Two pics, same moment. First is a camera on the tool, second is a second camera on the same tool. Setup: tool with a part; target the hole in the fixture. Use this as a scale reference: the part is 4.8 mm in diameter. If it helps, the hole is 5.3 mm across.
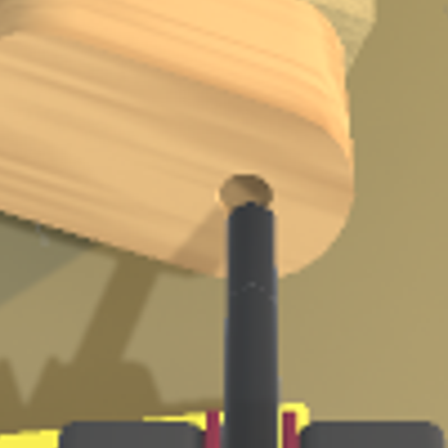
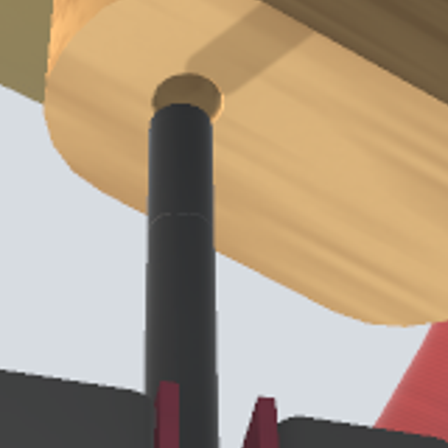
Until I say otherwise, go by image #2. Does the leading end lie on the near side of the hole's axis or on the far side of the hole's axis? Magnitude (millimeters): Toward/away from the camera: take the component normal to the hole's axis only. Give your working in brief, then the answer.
Image #2: leading end at (180, 124), hole at (187, 102)
Image #1: leading end at (251, 218), hole at (245, 196)
Let g be the gap along the axis, d the offset away from image #2's camera, and s the offset to the right in image #2
s ≈ -0.6 mm
In image #2 it looks 1.7 mm out along the axis: 0.61 g + 0.79 d = 1.7
In image #1 it looks 2.2 mm out along the axis: 0.62 g - 0.77 d + 0.17 s = 2.2
Solving: g = 3.3 mm, d = -0.4 mm
Final answer: 0.4 mm to the near side

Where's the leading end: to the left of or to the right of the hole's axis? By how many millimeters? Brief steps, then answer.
Leading end at (180, 124), hole at (187, 102)
Gap along the axis ≈ 3.3 mm
Pushed straight in, it lands at (180, 98)
Its miss has a component of 7.2 px left
Scale that way ≈ 12.93 px/mm
Offset = 7.2 / 12.93 = 0.6 mm
Final answer: 0.6 mm left

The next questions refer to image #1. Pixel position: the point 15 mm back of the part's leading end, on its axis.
(251, 324)

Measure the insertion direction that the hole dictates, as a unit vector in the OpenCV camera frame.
[0.01, -0.49, 0.87]

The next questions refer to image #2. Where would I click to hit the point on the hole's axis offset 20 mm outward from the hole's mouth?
(188, 282)

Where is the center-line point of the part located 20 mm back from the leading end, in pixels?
(180, 311)

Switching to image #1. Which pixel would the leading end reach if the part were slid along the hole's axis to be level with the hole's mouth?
(251, 198)
